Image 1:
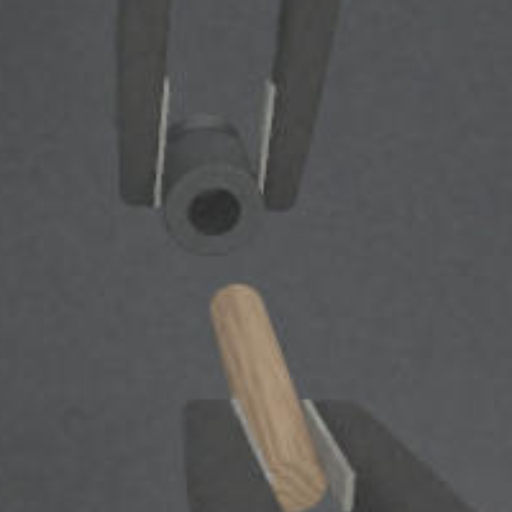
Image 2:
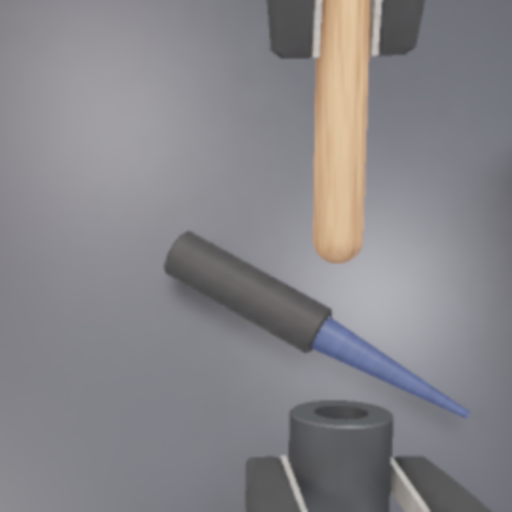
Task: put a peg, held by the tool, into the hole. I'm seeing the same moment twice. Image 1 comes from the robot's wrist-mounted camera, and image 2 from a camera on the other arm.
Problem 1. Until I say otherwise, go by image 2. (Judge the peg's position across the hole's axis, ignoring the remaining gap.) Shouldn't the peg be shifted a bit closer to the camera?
Yes
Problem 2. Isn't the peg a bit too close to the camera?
No
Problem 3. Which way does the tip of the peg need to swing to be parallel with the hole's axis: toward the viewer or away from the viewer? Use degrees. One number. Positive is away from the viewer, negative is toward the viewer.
-1
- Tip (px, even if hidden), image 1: [233, 298]
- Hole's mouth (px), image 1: [214, 212]
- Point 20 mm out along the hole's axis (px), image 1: [226, 257]
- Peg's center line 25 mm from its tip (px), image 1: [256, 371]
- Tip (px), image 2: [337, 263]
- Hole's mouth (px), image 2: [341, 412]
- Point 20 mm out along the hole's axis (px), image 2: [344, 309]
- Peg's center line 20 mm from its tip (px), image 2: [339, 155]
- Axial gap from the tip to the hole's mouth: 28.1 mm
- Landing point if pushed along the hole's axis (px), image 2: [332, 406]
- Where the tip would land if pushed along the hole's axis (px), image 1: [216, 231]
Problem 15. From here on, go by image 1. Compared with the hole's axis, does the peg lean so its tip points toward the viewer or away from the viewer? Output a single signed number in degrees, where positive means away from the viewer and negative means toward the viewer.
+1
